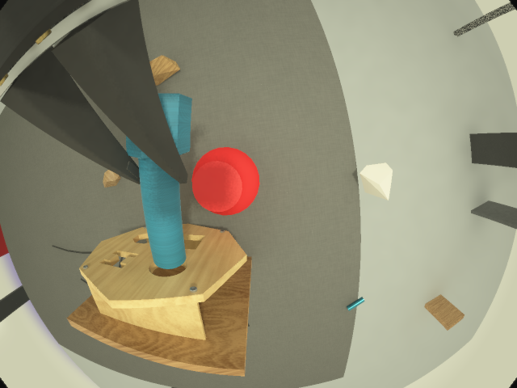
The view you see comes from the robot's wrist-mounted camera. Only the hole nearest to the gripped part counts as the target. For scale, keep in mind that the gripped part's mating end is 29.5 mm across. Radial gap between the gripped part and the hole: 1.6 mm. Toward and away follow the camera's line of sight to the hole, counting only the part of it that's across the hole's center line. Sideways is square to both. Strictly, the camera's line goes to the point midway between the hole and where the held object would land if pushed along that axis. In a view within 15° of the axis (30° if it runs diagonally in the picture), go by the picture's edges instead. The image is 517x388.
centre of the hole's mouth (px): (167, 266)
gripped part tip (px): (170, 259)
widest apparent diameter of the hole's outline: 36 px
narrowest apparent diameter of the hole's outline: 18 px
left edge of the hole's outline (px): (150, 268)
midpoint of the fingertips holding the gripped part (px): (162, 180)
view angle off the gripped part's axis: 52.4 degrees
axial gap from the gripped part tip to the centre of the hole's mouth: 6 mm
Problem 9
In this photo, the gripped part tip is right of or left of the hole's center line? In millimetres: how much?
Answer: 3 mm right
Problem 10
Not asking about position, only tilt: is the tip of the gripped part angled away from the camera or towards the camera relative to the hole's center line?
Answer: away
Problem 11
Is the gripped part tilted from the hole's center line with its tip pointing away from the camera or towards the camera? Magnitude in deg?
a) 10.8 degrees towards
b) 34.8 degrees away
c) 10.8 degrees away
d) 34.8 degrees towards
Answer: c
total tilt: 10.8 degrees
